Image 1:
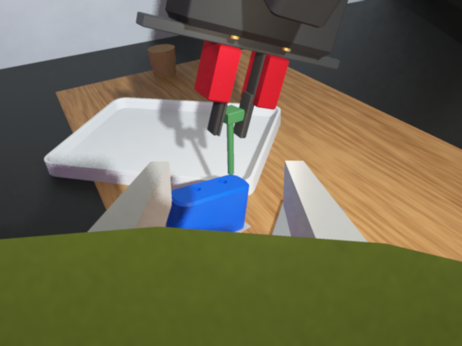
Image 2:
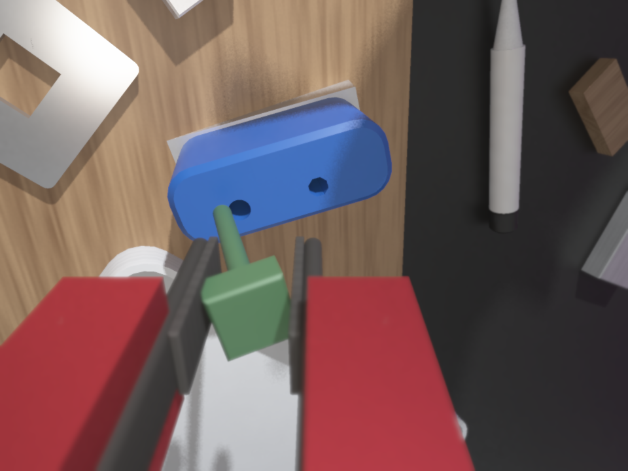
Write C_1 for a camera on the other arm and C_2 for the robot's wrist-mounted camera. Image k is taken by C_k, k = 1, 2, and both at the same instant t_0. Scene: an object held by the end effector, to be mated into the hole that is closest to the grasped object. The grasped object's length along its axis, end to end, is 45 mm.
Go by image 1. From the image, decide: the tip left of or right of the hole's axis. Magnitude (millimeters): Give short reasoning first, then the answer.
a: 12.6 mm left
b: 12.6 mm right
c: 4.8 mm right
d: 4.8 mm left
Tip at (230, 173), hole at (222, 181)
Gap along the axis ≈ 6.3 mm
Pushed straight in, it lands at (229, 182)
Its miss has a component of 7.3 px right
Scale that way ≈ 1.51 px/mm
Offset = 7.3 / 1.51 = 4.8 mm
Answer: c
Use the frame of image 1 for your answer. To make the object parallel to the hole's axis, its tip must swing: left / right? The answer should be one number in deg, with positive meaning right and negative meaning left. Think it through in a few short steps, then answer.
Tip at (230, 173)
30 mm back along its center line: (230, 131)
If it were straight, that would be at (235, 130)
The difference has a component of 5.3 px left
At about 1.6 px/mm, that's 5.3 / 1.6 = 3.3 mm
Its back end leans asin(3.3 / 30) = 6° that way, so its tip points right
Answer: -6
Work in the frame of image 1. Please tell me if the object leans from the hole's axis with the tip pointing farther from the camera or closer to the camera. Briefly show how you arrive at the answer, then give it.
If it were straight, the object would be seen about 64° from end-on
It's seen about 61° from end-on
Its back end leans 64 - 61 = 3° closer to the camera, so its tip points farther from the camera
Answer: Farther
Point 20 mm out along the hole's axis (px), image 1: (225, 153)
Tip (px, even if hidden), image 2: (221, 212)
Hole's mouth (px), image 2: (239, 210)
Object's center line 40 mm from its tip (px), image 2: (249, 303)
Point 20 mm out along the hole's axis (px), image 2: (241, 246)
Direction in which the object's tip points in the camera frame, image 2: [-0.29, -0.42, 0.86]
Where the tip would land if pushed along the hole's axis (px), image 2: (222, 202)
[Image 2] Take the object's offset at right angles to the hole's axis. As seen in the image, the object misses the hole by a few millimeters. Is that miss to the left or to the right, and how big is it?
To the left, 4.4 mm
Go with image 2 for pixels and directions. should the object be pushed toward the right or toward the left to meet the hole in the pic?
toward the right
